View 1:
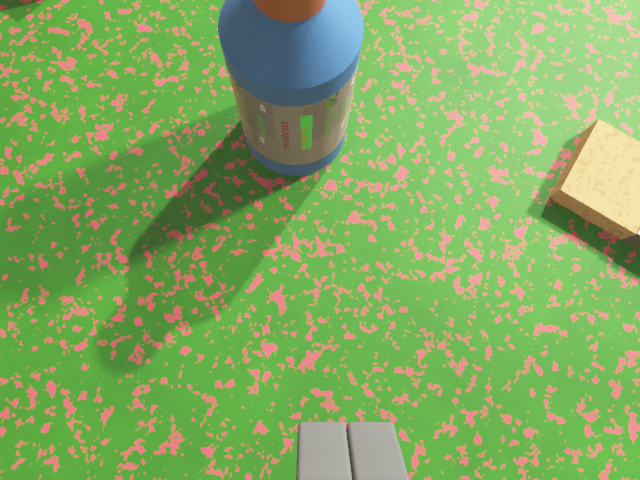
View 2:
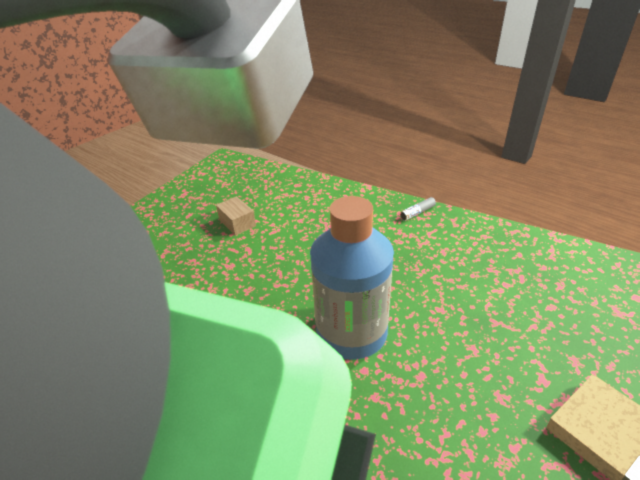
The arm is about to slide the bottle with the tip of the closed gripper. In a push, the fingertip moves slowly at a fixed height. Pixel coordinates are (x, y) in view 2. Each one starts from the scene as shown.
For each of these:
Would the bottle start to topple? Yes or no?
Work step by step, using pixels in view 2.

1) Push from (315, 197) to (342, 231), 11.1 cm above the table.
Center of mass: (351, 286)
The push is 11.1 cm up, and the edge of the base is 2.9 cm past the center of mass.
Tipping takes table friction over about 0.3, and most tables have more.
Answer: Yes

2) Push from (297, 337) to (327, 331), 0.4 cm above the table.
Center of mass: (351, 286)
The push is 0.4 cm up, and the edge of the base is 2.9 cm past the center of mass.
Tipping takes table friction over about 7.2, and most tables have less.
Answer: No
